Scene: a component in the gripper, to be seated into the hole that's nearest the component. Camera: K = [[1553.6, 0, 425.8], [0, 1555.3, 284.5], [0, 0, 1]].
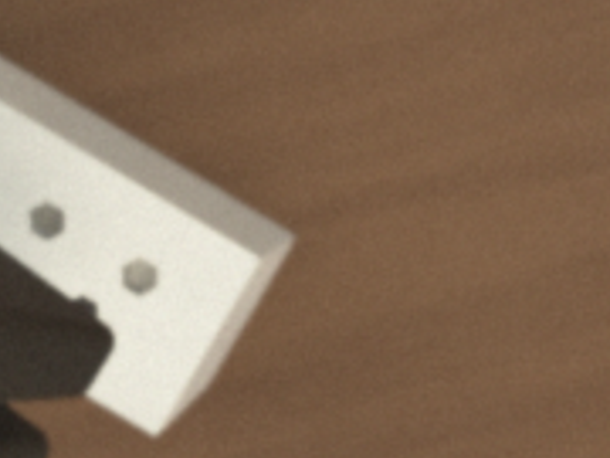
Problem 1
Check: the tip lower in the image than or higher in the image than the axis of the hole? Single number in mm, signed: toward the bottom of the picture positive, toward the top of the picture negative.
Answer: 1
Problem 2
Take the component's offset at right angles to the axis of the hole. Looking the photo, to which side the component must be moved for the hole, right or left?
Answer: Left
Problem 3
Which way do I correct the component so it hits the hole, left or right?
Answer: left
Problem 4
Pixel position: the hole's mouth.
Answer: [139, 276]
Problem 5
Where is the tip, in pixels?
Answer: [82, 313]
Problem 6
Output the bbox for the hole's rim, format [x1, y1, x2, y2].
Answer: [121, 257, 156, 295]
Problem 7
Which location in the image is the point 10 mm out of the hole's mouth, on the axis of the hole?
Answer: [117, 286]
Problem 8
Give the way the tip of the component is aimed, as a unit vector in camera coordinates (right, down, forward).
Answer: [0.00, -0.14, 0.99]
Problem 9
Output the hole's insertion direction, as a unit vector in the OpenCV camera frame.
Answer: [0.04, -0.11, 0.99]
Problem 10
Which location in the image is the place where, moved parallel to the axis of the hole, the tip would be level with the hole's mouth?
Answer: [147, 281]
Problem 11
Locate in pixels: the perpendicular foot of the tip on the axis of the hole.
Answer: [72, 307]
